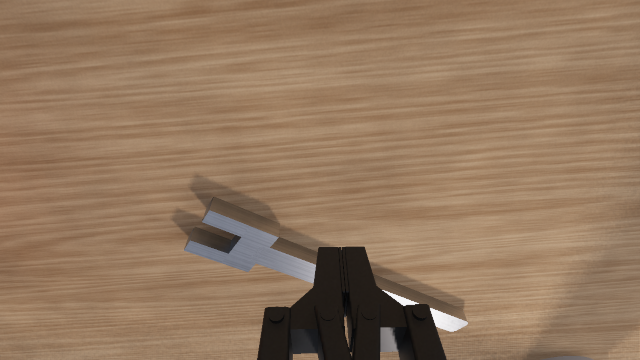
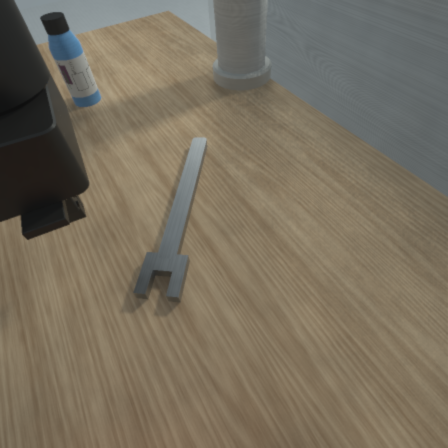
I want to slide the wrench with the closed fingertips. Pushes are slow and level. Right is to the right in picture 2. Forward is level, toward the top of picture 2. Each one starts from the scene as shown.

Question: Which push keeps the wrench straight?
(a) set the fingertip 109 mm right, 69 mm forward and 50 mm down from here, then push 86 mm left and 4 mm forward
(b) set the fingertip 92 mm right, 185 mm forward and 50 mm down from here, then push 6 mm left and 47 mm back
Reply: (b)

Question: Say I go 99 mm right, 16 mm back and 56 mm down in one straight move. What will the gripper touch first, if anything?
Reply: The wrench

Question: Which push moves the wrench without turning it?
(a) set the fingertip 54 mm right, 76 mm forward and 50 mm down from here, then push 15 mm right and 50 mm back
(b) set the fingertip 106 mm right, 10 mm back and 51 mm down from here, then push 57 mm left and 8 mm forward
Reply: (a)

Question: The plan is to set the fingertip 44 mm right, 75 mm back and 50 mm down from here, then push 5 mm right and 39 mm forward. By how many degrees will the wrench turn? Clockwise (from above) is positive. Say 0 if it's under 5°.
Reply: 0

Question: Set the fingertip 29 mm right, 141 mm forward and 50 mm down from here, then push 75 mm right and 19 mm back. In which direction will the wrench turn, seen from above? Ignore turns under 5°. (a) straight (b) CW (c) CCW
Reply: b

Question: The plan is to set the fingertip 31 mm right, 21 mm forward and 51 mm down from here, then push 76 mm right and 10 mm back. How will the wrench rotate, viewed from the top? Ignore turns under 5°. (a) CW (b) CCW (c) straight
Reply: b

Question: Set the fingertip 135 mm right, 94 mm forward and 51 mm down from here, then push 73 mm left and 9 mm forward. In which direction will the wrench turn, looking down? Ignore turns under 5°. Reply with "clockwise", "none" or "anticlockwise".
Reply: anticlockwise
